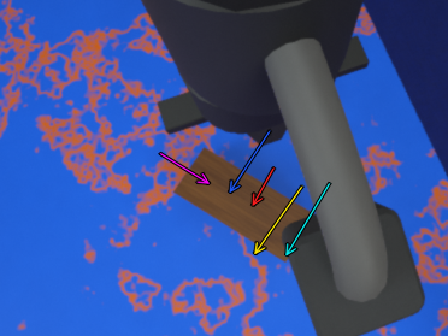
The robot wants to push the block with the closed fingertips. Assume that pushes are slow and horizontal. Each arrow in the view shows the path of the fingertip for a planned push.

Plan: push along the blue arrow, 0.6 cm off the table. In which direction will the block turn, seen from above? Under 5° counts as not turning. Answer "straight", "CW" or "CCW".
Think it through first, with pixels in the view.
The push goes from (269, 131) to (230, 191).
In the view, it goes mostly down.
The center of mass is at (245, 205).
The push's line passes left of the center of mass.
Pushing down, left of the center of mass, turns it counterclockwise.
Answer: CCW
